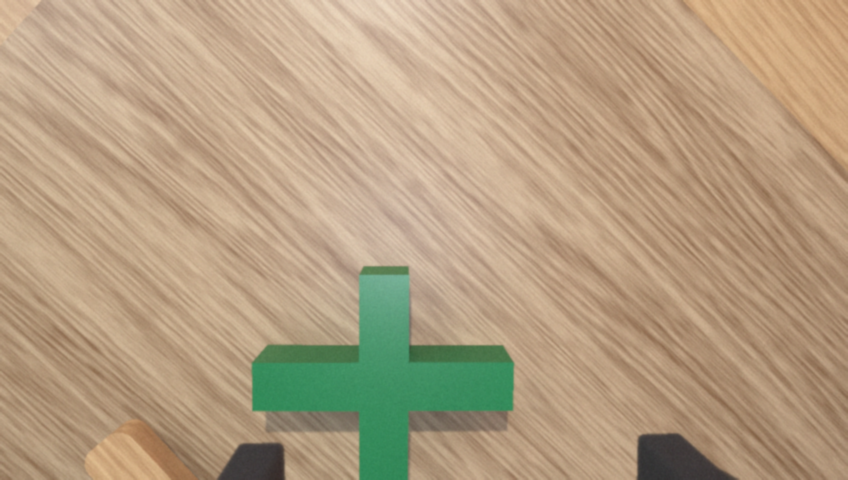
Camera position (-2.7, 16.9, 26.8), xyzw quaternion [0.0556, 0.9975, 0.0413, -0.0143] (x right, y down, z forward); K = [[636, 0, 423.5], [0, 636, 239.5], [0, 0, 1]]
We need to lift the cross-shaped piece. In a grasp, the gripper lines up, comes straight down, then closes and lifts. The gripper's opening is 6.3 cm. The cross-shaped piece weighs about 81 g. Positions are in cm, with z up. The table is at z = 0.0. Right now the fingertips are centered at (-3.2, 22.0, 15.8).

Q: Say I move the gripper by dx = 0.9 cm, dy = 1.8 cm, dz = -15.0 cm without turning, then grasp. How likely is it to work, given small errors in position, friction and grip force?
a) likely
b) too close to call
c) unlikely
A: c

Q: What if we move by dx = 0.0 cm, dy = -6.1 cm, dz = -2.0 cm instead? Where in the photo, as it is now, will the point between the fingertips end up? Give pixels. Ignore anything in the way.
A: (421, 139)

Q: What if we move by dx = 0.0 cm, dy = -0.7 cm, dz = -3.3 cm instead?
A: (445, 378)
